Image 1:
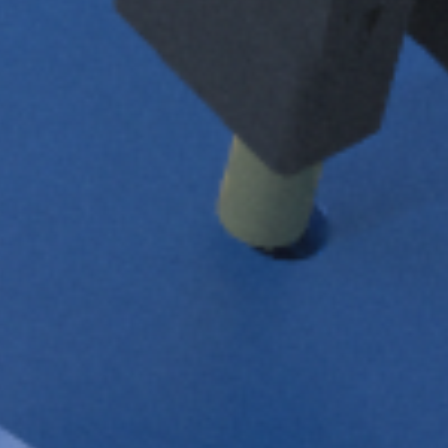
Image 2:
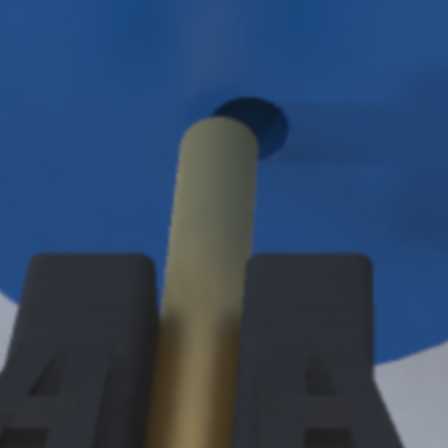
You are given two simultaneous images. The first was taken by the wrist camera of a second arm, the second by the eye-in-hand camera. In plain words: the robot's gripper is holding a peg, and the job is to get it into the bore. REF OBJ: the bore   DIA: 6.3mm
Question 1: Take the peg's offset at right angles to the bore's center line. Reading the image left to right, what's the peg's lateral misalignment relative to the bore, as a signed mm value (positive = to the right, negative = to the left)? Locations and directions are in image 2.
-2 mm
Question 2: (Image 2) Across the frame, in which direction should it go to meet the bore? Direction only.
right
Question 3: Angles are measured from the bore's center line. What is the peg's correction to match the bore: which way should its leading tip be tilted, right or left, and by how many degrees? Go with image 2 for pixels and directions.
Left, 2 degrees
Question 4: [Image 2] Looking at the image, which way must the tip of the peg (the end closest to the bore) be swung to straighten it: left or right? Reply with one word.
left
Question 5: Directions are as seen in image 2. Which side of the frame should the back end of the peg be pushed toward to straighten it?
Right
